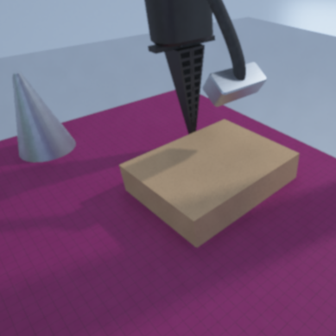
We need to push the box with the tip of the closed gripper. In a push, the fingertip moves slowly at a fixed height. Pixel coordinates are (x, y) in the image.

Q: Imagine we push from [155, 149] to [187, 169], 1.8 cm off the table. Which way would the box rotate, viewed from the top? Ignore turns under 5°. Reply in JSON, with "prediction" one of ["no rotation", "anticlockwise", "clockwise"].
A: {"prediction": "anticlockwise"}
